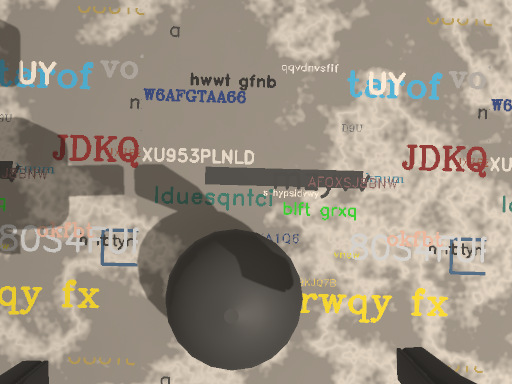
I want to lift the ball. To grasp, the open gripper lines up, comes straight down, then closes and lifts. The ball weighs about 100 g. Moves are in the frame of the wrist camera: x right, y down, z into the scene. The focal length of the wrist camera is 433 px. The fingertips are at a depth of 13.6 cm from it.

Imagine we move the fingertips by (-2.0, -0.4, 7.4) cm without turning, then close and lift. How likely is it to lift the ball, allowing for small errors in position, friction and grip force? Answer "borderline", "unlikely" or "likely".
borderline
